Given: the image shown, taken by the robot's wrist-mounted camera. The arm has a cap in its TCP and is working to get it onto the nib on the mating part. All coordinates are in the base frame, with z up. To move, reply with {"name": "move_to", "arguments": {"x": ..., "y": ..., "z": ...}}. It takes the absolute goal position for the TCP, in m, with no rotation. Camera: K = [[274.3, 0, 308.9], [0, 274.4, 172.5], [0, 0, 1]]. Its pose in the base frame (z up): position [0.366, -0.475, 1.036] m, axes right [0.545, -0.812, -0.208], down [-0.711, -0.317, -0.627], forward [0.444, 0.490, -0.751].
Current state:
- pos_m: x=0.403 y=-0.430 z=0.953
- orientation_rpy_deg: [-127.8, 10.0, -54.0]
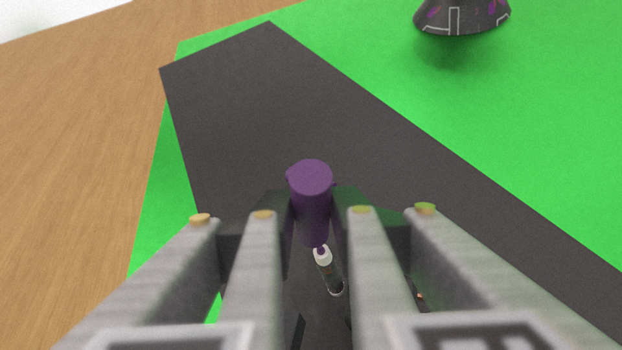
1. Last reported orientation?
[-127.8, 10.0, -54.0]

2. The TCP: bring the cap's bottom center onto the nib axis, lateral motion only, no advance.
{"name": "move_to", "arguments": {"x": 0.403, "y": -0.430, "z": 0.953}}

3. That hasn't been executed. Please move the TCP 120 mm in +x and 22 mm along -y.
{"name": "move_to", "arguments": {"x": 0.523, "y": -0.452, "z": 0.953}}
